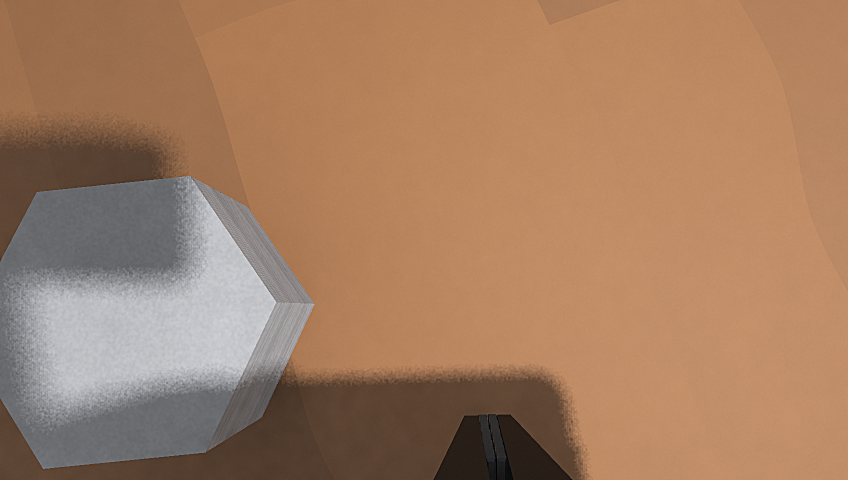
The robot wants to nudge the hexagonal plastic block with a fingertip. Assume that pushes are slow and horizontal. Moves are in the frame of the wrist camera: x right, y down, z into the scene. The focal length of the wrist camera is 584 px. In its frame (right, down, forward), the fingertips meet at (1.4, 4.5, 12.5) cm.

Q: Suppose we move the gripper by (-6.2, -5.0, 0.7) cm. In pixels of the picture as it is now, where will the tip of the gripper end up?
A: (212, 218)

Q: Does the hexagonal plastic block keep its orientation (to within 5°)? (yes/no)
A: no
